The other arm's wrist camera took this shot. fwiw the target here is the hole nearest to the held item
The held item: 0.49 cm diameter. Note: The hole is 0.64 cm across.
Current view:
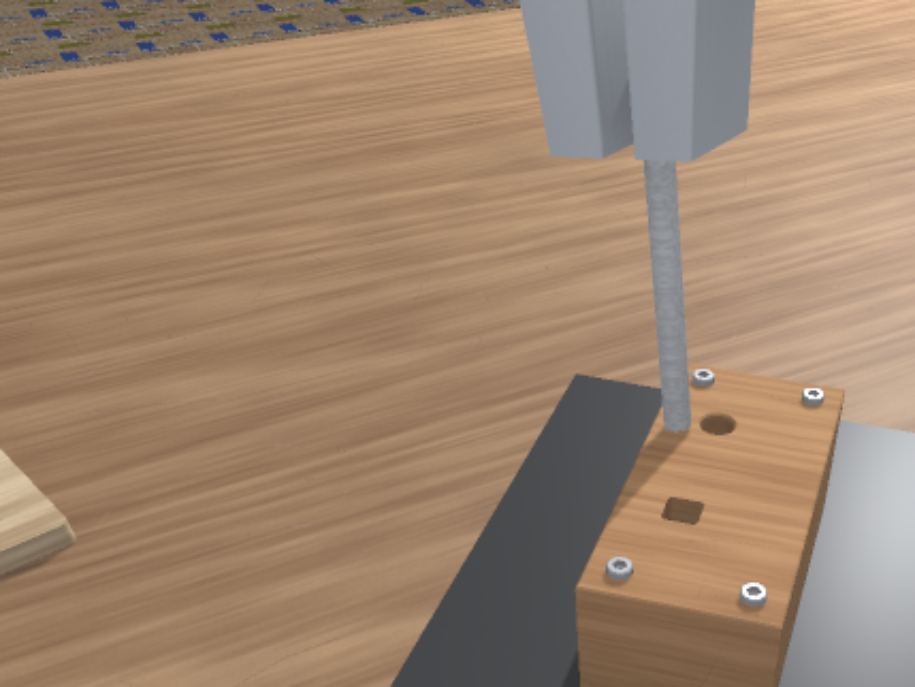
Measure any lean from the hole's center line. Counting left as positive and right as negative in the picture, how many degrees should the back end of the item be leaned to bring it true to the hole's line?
-6.3°
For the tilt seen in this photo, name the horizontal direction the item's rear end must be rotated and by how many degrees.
Right, 6.3°
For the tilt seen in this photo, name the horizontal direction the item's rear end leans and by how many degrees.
Left, 6.3°
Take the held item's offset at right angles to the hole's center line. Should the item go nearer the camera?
No
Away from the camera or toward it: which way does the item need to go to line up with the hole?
away
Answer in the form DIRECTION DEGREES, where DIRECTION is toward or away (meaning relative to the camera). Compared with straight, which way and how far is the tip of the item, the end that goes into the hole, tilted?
toward 9.0
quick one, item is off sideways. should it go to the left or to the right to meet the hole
to the right
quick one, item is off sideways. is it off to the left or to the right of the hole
to the left
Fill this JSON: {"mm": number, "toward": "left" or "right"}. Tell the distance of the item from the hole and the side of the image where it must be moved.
{"mm": 7.2, "toward": "right"}
